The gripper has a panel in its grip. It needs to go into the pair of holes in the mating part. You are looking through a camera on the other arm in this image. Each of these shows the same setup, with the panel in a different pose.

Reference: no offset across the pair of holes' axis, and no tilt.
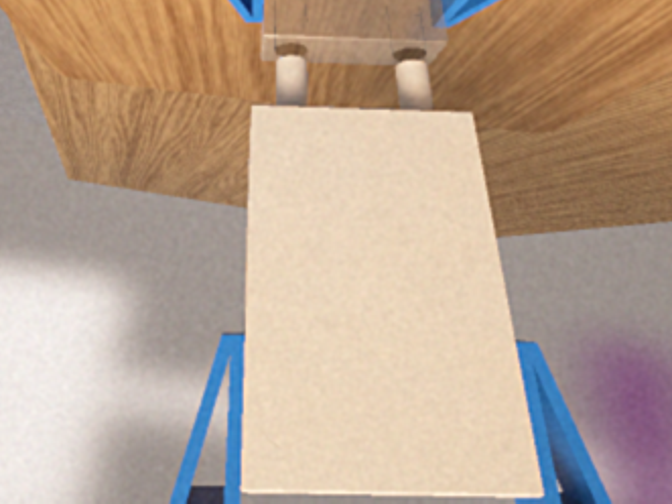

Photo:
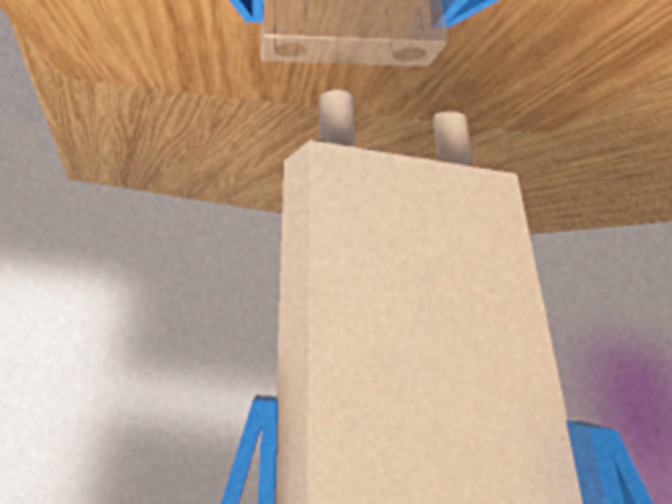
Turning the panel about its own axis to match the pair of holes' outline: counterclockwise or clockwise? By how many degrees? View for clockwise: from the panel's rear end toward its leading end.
14.7 degrees counterclockwise
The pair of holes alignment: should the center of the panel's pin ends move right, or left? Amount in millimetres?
9 mm left
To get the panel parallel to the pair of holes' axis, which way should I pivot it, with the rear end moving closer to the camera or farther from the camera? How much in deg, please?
3.6 degrees farther
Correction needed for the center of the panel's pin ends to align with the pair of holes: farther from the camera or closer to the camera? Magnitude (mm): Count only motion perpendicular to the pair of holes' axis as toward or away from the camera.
2 mm closer
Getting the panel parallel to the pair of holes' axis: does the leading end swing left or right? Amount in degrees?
1.5 degrees left

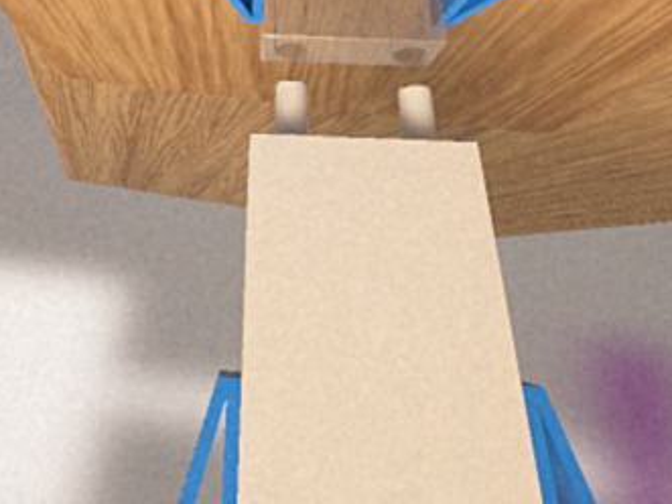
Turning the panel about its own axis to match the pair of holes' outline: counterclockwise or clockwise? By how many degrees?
0.0 degrees
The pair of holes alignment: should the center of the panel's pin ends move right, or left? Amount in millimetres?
0 mm
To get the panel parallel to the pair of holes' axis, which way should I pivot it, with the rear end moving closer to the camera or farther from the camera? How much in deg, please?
0.1 degrees farther
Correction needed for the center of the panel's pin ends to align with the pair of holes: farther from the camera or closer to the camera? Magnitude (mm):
0 mm
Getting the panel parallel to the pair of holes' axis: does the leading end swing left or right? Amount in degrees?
0.3 degrees left

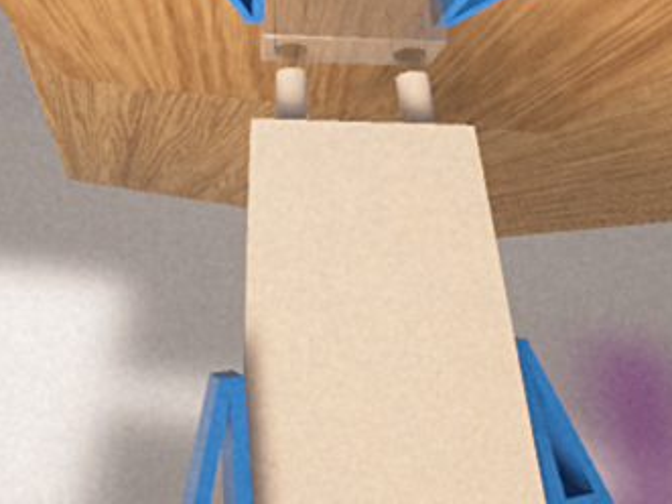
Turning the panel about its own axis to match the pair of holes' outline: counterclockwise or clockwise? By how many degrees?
0.0 degrees
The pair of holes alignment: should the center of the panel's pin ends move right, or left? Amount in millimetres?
0 mm
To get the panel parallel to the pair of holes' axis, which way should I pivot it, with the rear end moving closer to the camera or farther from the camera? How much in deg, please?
0.0 degrees
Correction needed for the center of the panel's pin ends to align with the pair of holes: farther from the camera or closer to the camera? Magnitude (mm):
0 mm
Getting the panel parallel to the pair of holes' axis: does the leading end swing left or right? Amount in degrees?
0.1 degrees right

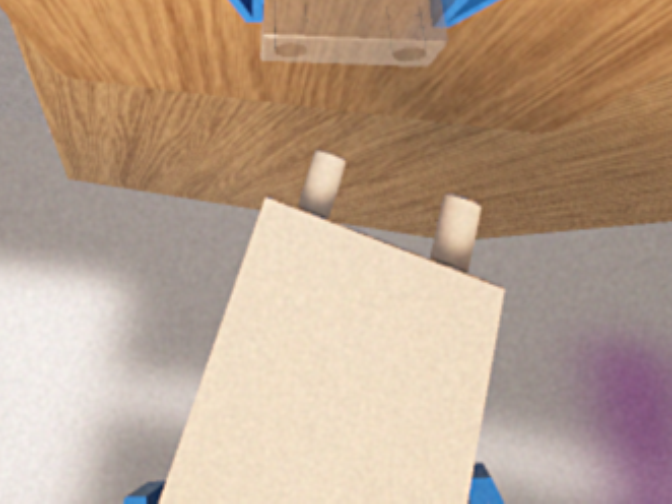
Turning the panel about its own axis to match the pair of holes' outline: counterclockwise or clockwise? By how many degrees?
15.3 degrees clockwise
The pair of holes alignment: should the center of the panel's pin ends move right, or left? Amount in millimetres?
7 mm left
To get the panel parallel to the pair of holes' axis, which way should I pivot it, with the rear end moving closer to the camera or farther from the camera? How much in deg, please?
2.9 degrees closer
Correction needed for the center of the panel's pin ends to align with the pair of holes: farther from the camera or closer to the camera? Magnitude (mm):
4 mm closer
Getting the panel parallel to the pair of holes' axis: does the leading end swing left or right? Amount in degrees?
20.5 degrees left

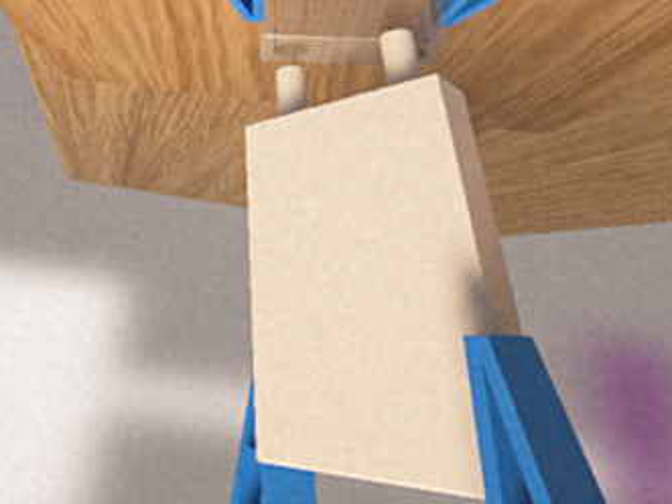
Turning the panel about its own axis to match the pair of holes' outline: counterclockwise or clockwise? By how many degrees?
40.5 degrees clockwise
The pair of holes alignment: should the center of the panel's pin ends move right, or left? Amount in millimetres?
2 mm right
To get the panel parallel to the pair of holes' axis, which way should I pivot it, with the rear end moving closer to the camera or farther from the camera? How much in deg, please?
1.3 degrees closer
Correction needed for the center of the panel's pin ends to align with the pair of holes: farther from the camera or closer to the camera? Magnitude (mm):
2 mm farther
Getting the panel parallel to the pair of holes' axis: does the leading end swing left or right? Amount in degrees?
3.6 degrees right

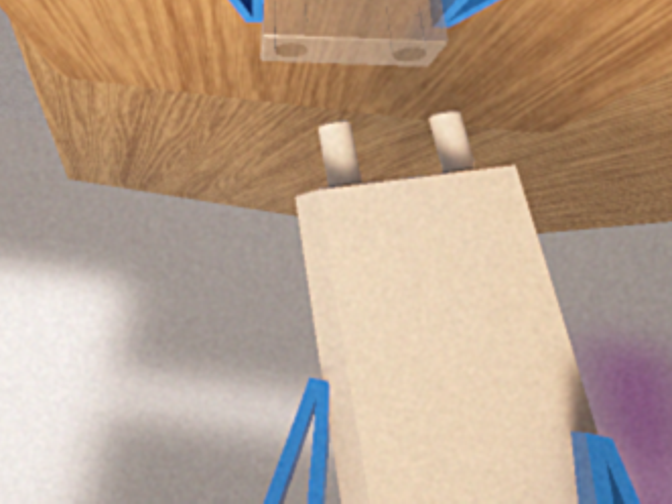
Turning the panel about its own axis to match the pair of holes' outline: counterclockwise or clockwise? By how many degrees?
11.2 degrees counterclockwise
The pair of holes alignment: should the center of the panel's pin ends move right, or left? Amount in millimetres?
8 mm left
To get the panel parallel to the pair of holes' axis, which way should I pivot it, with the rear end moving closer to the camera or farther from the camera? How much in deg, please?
8.7 degrees closer
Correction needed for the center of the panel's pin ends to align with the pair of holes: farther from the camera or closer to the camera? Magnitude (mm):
6 mm closer
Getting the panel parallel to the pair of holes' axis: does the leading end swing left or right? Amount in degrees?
7.0 degrees right

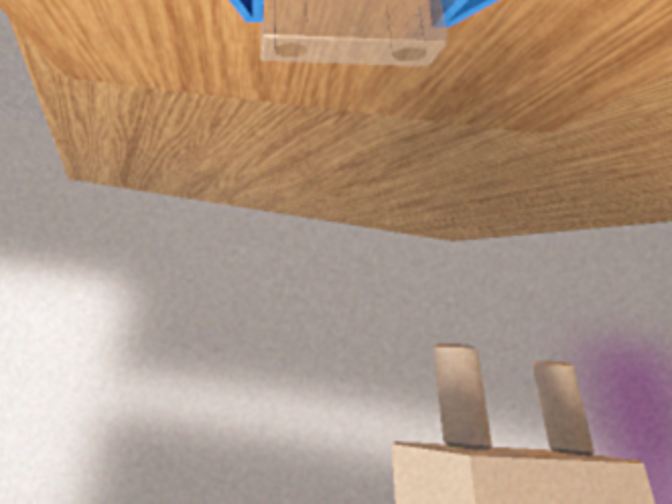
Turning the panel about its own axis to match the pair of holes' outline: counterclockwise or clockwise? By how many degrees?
31.4 degrees counterclockwise
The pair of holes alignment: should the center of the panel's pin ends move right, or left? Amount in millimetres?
23 mm left
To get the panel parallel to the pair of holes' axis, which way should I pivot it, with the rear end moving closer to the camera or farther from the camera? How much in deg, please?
8.0 degrees farther
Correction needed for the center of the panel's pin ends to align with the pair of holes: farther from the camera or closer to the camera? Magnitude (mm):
8 mm closer
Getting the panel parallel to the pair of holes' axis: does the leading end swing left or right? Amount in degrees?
0.7 degrees left
